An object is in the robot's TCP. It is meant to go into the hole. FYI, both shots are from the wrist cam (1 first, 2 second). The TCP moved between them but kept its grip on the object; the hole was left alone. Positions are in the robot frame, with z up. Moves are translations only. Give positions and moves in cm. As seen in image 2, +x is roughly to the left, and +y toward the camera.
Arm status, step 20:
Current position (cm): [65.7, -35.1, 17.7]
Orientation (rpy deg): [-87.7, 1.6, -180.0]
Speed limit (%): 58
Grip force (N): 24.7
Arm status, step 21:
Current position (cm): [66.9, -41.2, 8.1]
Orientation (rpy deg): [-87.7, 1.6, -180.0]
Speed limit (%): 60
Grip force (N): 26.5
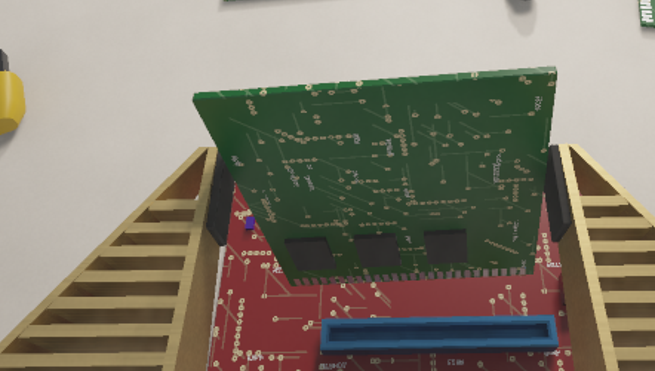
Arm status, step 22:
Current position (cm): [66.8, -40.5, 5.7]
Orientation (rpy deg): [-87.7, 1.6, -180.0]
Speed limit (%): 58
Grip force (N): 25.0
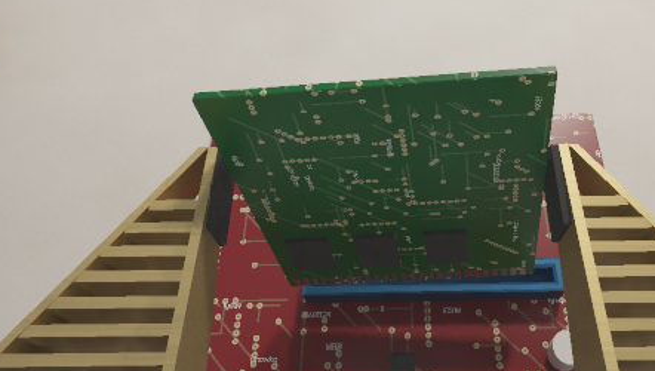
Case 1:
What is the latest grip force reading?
25.0 N
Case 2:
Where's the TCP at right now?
[66.8, -40.5, 5.7]
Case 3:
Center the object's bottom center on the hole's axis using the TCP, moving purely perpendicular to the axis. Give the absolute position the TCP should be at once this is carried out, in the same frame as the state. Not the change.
[66.3, -40.7, 5.7]
